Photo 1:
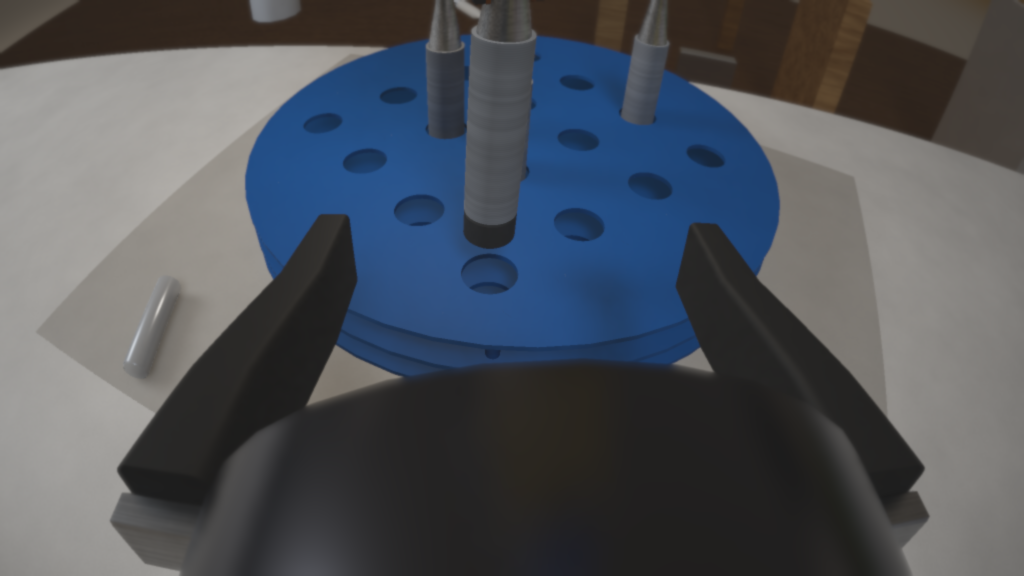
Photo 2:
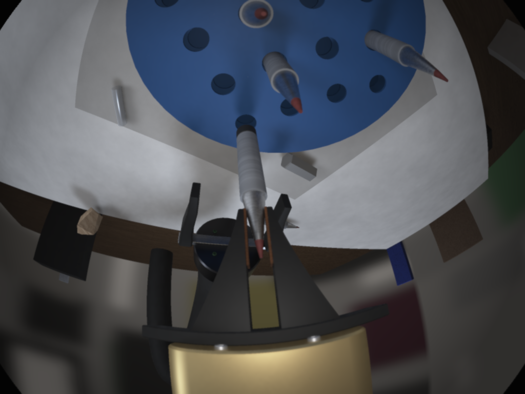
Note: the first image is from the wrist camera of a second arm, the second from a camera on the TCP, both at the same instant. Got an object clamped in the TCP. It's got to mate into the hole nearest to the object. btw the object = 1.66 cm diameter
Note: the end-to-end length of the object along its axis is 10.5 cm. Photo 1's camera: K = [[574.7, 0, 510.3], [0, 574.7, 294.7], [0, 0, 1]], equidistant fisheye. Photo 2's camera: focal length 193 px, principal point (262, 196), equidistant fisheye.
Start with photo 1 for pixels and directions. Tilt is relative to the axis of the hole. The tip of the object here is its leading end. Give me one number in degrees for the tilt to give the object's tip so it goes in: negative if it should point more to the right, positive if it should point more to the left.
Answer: -1.8°
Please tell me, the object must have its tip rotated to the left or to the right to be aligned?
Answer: To the right.
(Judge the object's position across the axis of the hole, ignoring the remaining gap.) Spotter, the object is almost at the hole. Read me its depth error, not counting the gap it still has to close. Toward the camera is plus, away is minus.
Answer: -1.7 mm
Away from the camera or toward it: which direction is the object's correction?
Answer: Toward the camera.
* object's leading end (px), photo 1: (488, 233)
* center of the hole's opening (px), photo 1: (489, 273)
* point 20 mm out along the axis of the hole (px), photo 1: (491, 228)
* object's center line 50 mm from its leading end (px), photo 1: (499, 93)
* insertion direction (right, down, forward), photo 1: [-0.05, 0.68, 0.73]
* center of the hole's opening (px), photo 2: (245, 123)
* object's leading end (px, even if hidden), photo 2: (246, 132)
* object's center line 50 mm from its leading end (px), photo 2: (251, 175)
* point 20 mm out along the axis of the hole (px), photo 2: (246, 136)
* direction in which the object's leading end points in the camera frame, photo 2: [-0.12, -0.81, 0.58]
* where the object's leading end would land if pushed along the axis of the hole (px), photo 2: (245, 121)
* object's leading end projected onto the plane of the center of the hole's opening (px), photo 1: (487, 269)
